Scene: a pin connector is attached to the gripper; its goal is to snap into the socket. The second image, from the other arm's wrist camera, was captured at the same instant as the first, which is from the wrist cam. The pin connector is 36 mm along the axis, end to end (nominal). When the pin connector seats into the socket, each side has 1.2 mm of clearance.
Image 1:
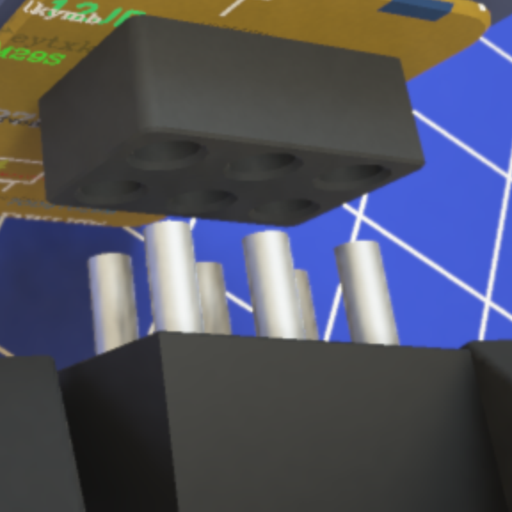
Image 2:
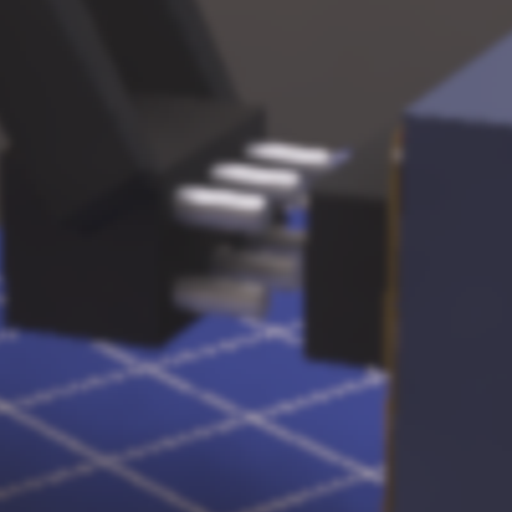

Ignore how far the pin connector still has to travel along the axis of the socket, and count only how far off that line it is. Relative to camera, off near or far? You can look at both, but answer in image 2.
Far
